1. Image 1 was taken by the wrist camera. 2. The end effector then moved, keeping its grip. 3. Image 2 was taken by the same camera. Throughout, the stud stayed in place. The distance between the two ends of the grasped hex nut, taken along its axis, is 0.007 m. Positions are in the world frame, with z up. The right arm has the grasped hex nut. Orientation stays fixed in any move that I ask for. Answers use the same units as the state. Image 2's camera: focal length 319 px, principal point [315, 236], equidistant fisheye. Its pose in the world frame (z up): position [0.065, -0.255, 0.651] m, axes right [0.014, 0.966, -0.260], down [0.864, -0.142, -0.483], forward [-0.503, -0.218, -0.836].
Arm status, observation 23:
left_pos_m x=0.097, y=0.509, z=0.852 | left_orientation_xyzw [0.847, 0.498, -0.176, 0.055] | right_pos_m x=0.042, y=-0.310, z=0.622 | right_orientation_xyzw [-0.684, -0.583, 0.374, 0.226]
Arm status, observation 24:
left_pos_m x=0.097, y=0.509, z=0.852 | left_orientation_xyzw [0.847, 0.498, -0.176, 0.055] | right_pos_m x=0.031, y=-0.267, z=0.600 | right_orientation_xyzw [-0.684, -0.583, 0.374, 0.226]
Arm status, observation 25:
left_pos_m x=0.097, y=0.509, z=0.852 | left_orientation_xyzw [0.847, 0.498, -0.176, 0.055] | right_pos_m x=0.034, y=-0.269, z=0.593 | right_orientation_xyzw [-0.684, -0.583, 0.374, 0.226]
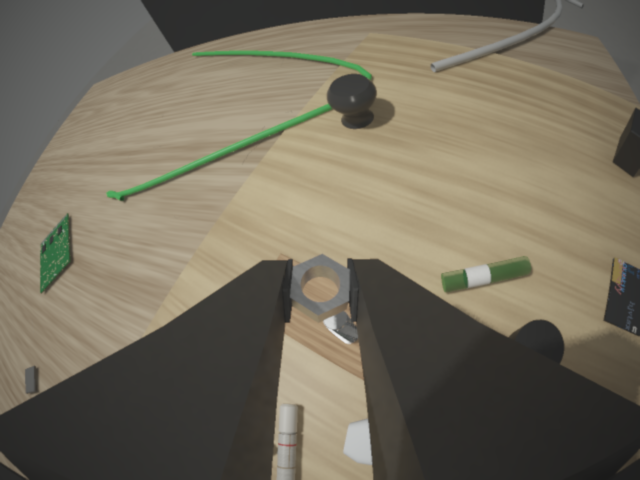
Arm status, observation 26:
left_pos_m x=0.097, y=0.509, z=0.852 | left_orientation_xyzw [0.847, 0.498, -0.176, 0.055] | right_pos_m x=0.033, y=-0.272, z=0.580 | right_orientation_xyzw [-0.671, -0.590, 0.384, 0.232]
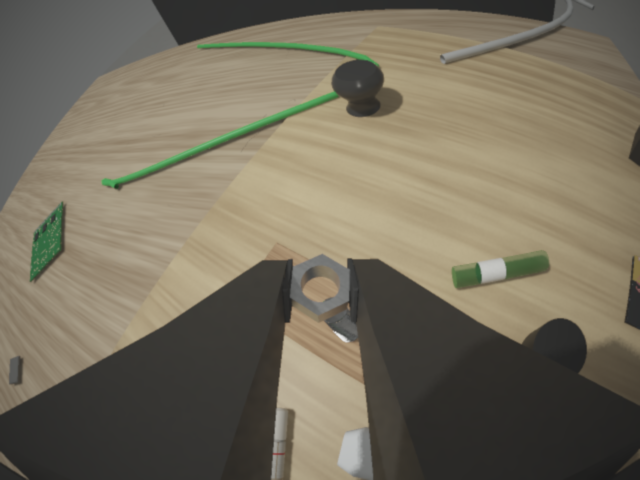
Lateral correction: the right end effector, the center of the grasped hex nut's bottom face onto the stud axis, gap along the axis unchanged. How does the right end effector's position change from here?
x=0.000, y=0.000, z=0.000

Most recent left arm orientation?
[0.847, 0.498, -0.176, 0.055]

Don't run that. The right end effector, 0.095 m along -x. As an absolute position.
x=-0.062, y=-0.272, z=0.580

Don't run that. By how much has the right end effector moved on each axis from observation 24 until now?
x=0.002, y=-0.005, z=-0.020
